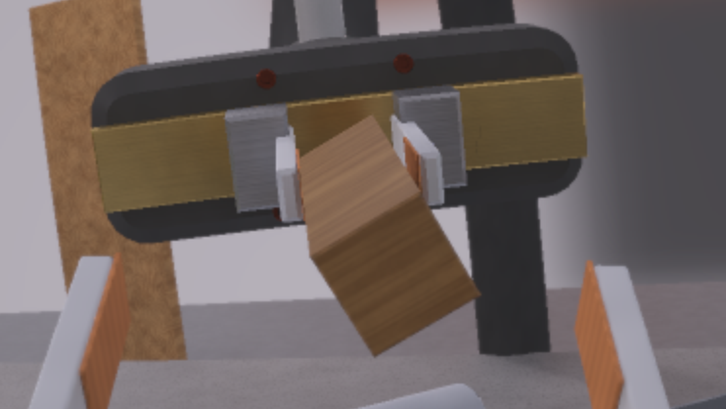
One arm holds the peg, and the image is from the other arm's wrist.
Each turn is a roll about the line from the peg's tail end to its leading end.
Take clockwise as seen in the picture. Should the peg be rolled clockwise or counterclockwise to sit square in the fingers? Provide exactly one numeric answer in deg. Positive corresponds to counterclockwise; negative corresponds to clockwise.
-25
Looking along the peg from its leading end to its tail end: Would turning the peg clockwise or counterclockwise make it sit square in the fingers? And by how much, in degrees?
25 degrees clockwise
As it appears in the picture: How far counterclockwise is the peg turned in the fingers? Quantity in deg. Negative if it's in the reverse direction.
25
